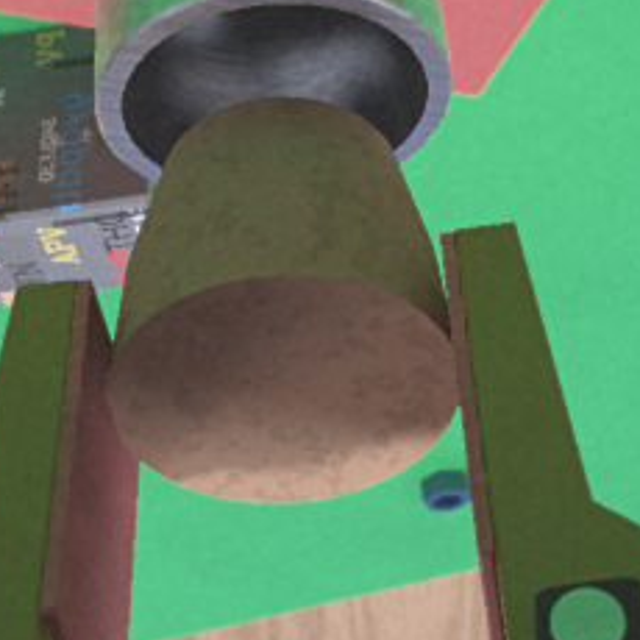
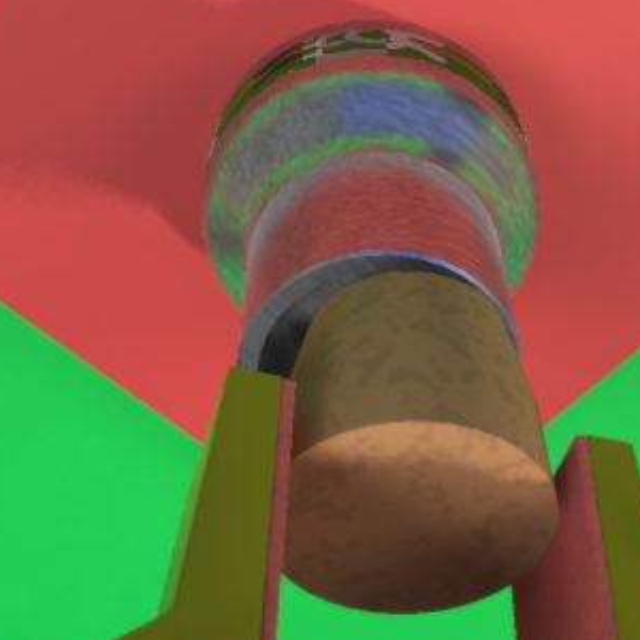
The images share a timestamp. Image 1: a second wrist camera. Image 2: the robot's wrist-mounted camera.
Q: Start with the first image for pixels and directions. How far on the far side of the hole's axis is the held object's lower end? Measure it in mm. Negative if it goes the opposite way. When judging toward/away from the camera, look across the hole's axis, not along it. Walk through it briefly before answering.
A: The first image: leading end at (282, 185), hole at (276, 105)
The second image: leading end at (407, 346), hole at (381, 375)
Let g be the gap along the axis, d the offset away from the first image's camera, and s the offset to the right in the first image
s ≈ -0.1 mm
In the first image it looks 7.4 mm out along the axis: 0.79 g + 0.61 d = 7.4
In the second image it looks -2.9 mm out along the axis: 0.57 g - 0.75 d - 0.34 s = -2.9
Solving: g = 4.0 mm, d = 7.0 mm
Answer: 7.0
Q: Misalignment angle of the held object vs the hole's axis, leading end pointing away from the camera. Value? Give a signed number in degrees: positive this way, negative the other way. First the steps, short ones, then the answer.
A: Leading end at (282, 185)
20 mm back along its center line: (284, 357)
If it were straight, that would be at (297, 382)
The difference has a component of 22.0 px toward the camera
At about 5.97 px/mm, that's 22.0 / 5.97 = 3.7 mm
Its rear end leans asin(3.7 / 20) = 11° that way, so its leading end points away from the camera
Answer: 11
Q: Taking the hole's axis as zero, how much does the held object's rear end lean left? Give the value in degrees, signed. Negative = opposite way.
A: 2
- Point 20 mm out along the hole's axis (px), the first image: (291, 297)
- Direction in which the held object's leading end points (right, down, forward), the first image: [-0.08, -0.62, 0.78]
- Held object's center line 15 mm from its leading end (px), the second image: (409, 452)
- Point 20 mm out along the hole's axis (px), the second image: (386, 490)
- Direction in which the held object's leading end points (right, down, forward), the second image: [-0.08, -0.62, 0.78]
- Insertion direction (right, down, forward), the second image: [-0.12, -0.46, 0.88]
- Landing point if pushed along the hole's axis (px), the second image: (405, 327)
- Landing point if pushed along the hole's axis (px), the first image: (279, 150)
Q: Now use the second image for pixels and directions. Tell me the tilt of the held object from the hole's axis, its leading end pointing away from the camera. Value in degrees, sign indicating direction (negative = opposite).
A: -11
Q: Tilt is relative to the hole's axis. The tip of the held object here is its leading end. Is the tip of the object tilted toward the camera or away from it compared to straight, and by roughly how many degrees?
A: Toward the camera, 11°
